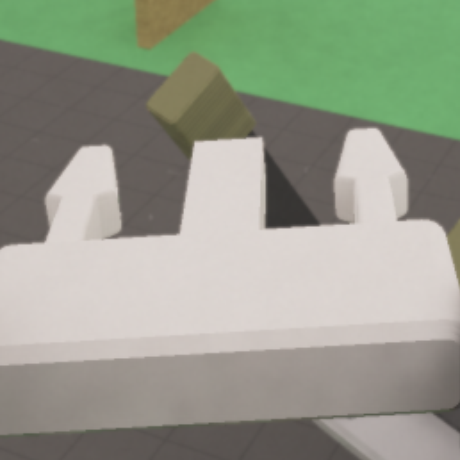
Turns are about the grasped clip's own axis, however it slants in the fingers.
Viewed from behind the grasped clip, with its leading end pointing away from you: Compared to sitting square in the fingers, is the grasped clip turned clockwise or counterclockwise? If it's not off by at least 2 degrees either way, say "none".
counterclockwise
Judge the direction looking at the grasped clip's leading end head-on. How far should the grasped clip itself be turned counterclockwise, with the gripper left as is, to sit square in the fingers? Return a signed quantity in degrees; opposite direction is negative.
4
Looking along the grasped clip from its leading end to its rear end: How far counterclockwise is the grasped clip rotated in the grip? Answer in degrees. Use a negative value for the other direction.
-4
